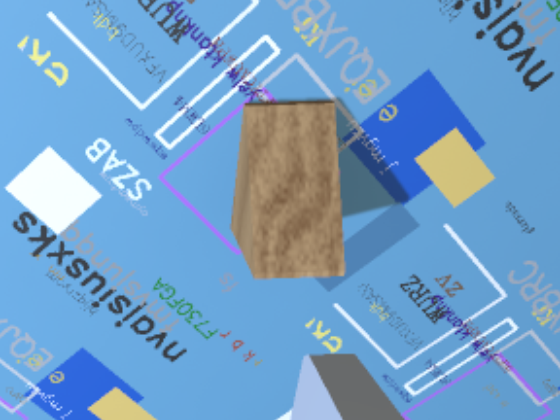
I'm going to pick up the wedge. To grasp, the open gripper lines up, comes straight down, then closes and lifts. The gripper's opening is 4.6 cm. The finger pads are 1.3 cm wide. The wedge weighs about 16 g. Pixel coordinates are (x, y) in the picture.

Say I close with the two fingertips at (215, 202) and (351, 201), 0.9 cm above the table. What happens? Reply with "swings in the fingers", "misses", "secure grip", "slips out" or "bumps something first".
secure grip
